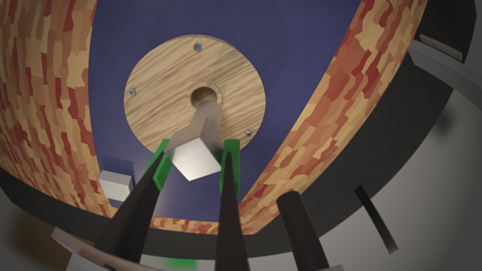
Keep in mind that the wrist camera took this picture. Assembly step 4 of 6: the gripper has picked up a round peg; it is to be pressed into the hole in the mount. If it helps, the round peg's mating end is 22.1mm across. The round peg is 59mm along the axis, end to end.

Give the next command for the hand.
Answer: Tilt the round peg's back end 11° to the right and 4° further from the camera, pivoting on its tip. Shift the round peg 4.4 mm to the left and 6.2 mm nearer to the camera. Then guide it straight in.
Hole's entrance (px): (204, 99)
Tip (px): (209, 112)
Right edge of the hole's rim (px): (217, 99)
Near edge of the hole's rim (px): (203, 87)
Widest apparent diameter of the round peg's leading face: 27 px
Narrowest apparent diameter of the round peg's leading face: 24 px
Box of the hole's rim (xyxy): [190, 87, 217, 111]
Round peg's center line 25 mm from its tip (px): (204, 128)
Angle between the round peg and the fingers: 0°
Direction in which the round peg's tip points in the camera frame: [0.00, -0.55, 0.83]
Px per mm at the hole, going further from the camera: 1.0
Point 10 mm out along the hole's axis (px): (204, 105)
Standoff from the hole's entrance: 11.9 mm
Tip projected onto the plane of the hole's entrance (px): (209, 105)
